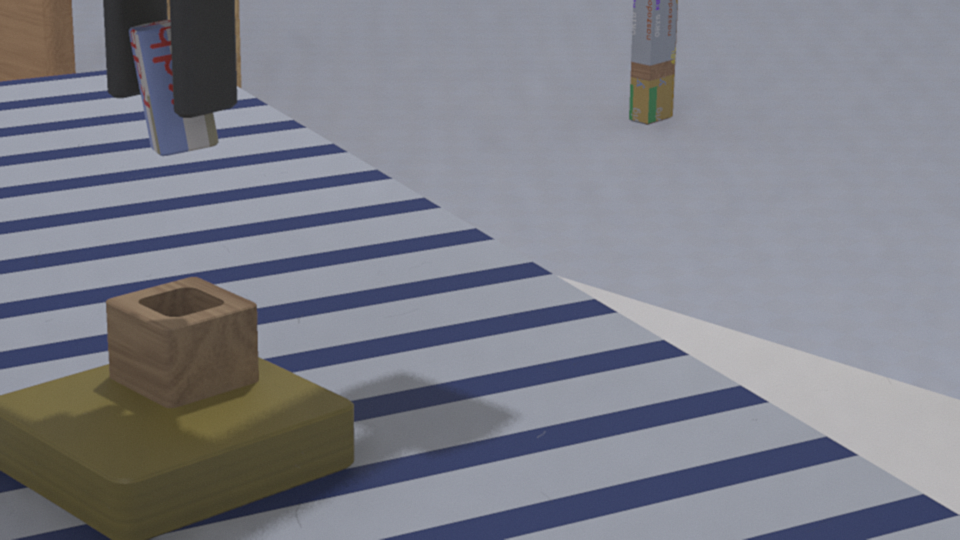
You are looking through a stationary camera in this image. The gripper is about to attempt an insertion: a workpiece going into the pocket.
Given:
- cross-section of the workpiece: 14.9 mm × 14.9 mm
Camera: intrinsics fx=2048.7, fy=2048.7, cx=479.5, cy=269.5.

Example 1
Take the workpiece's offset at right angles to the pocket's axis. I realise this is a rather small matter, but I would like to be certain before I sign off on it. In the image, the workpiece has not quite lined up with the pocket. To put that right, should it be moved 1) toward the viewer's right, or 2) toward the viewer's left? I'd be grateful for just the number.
2
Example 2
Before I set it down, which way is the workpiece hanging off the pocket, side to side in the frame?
Right
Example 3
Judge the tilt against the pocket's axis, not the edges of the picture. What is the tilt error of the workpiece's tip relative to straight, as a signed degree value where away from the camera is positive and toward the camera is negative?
-6°
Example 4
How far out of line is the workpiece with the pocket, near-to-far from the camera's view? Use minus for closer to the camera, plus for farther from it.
-2.2 mm
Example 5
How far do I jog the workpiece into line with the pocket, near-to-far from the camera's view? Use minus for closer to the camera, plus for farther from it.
+2.2 mm
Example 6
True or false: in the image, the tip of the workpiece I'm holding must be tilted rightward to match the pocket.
False
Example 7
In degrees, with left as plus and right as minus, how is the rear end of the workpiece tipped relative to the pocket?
+8°
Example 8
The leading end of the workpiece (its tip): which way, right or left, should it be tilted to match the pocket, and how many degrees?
Left, 8°
